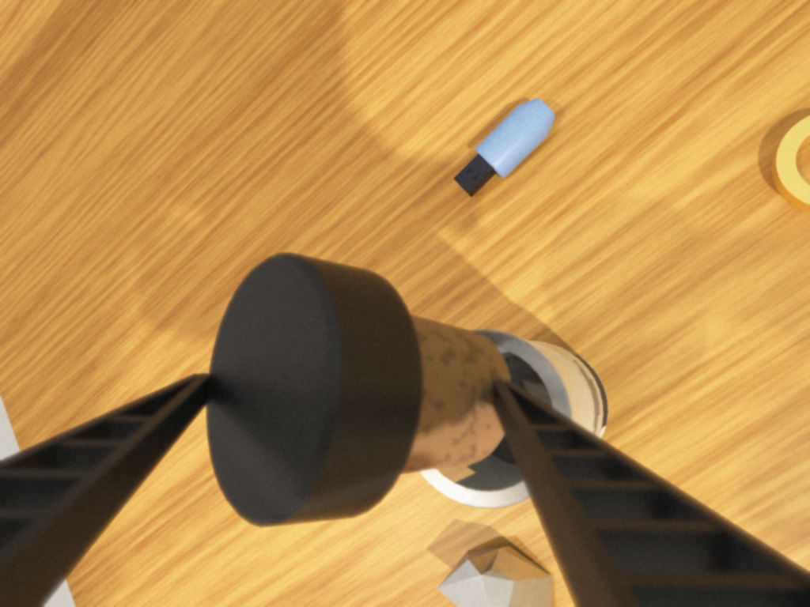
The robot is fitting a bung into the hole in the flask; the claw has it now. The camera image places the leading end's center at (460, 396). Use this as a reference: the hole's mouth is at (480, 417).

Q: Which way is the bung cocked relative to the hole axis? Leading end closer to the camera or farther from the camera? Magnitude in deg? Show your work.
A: If it were straight, the bung would be seen about 17° from end-on
It's seen about 44° from end-on
Its back end leans 44 - 17 = 27° farther from the camera, so its leading end points closer to the camera
Answer: 27° closer
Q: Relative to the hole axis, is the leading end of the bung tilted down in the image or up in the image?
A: Down
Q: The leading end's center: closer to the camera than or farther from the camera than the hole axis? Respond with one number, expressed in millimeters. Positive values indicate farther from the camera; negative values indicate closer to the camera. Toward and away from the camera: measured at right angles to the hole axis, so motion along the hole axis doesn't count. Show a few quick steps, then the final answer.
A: Leading end at (460, 396), hole at (480, 417)
Gap along the axis ≈ 7.2 mm
Pushed straight in, it lands at (470, 395)
Its miss has a component of 7.1 px farther from the camera
Scale that way ≈ 4.8 px/mm
Offset = 7.1 / 4.8 = 1.5 mm
Answer: 1.5
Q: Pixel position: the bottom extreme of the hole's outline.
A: (490, 491)
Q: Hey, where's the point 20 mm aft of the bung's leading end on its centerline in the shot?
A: (378, 391)
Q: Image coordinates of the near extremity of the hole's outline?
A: (553, 409)
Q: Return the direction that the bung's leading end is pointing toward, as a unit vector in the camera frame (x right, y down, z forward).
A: [0.76, 0.15, 0.63]
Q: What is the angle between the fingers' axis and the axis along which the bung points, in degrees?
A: 54
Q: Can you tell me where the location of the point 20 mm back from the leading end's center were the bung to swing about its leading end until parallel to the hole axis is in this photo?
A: (423, 397)
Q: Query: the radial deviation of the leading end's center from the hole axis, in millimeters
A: 4.7
